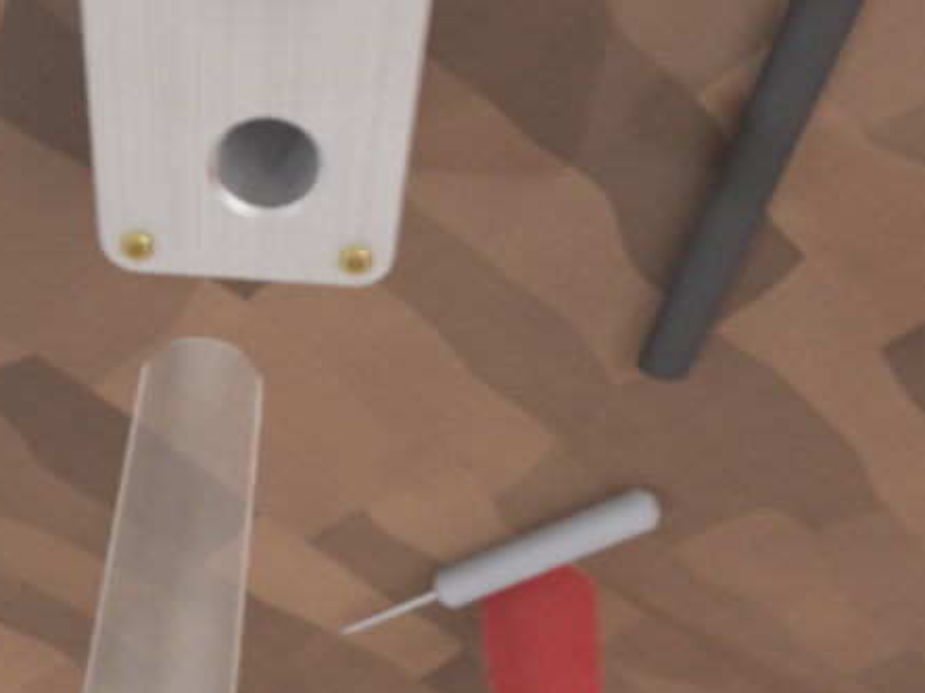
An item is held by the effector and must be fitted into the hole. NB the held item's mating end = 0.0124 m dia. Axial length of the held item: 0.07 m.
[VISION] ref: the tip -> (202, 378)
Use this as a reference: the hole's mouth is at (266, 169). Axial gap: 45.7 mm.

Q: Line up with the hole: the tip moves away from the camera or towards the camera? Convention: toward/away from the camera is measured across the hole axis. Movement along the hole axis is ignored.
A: Away
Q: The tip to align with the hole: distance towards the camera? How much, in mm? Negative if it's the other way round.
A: -5.2
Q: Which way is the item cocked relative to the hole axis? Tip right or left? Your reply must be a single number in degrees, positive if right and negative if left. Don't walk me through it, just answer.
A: 0
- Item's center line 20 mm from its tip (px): (182, 529)
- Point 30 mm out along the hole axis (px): (250, 321)
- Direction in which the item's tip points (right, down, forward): [0.07, -0.74, 0.67]
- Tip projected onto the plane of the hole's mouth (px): (237, 130)
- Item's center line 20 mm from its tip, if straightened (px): (181, 528)
